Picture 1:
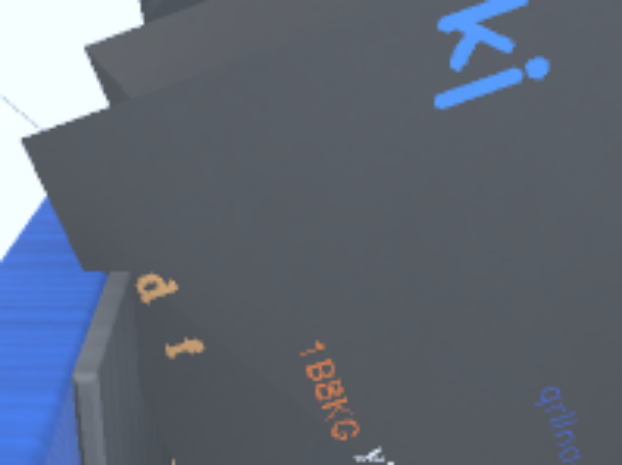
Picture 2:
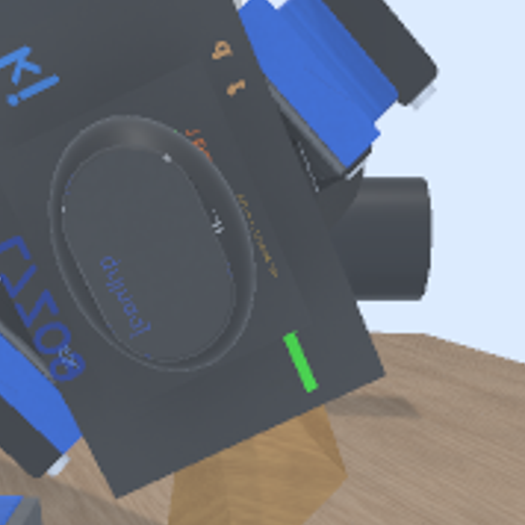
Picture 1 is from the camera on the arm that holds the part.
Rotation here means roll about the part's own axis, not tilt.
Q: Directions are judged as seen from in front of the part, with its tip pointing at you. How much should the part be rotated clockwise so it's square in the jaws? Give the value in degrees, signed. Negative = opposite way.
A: -20
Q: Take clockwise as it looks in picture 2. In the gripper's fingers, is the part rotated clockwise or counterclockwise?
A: Clockwise
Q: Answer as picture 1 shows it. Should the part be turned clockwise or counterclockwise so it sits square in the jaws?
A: Clockwise
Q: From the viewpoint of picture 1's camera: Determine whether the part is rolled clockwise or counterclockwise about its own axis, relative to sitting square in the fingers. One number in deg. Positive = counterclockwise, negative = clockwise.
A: 20
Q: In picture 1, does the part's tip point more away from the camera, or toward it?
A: Away
